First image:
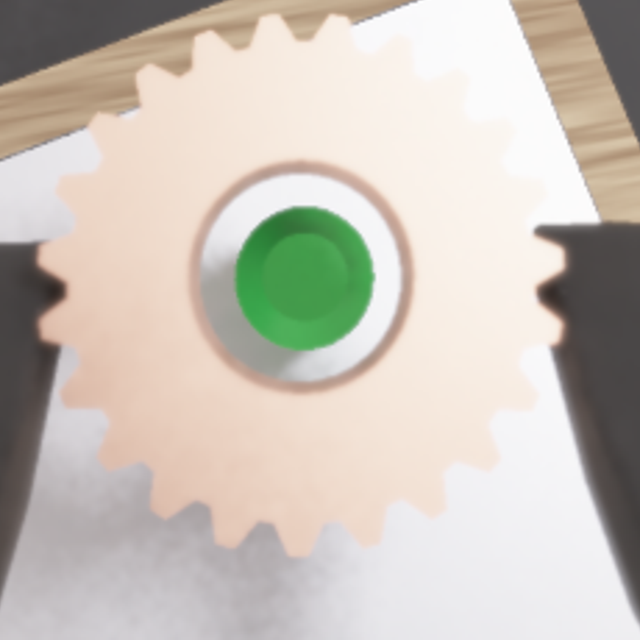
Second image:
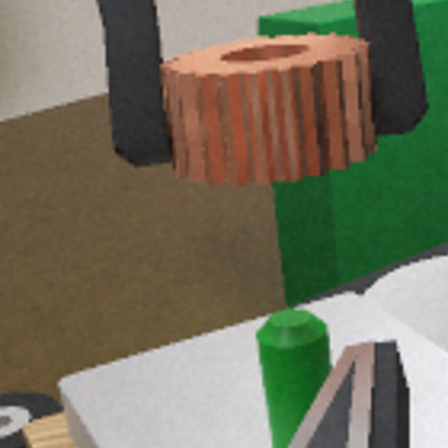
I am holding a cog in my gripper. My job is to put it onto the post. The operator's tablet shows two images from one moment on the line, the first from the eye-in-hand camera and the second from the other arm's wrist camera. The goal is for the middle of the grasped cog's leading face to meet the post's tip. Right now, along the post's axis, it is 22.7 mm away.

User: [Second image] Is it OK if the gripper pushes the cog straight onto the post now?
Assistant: Yes. It's lined up and straight, so guide it straight on.
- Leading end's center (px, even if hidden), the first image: (299, 276)
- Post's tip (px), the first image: (304, 276)
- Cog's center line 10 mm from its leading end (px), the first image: (301, 275)
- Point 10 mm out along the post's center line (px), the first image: (305, 274)
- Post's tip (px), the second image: (290, 317)
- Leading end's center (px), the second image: (275, 155)
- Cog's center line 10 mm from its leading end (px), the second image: (267, 79)
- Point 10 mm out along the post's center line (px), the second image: (282, 248)
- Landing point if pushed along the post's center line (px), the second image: (292, 316)
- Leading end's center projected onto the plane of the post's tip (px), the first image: (300, 281)
